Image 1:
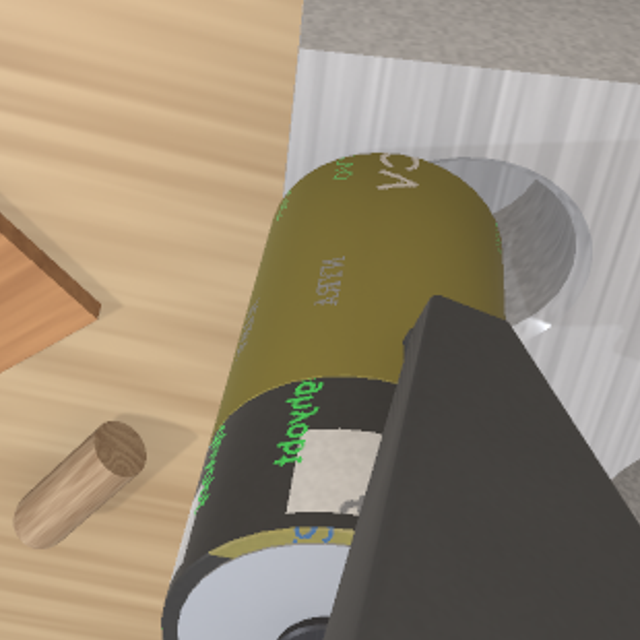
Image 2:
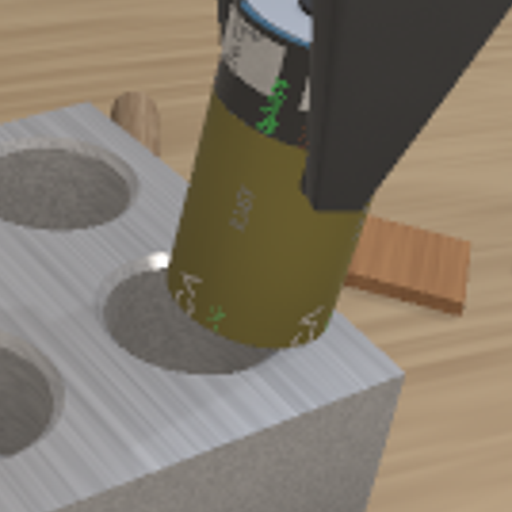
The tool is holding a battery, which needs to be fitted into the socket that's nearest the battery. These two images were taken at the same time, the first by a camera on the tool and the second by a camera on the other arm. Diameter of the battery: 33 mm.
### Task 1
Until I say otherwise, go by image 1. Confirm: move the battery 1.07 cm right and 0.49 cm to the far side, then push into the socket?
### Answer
No. Tilt the battery's rear end 5 deg right and 4 deg to the far side, pivoting on its tip. Then make that move, and push it straight in.
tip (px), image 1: (385, 250)
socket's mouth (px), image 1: (460, 263)
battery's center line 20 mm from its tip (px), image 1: (373, 347)
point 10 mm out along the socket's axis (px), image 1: (466, 312)
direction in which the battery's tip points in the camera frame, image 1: [0.10, -0.47, 0.88]
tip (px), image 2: (248, 294)
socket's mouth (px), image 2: (192, 310)
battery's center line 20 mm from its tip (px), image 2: (274, 209)
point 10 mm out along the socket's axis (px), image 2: (198, 268)
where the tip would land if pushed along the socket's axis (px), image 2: (247, 302)
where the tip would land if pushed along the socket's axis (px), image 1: (384, 242)
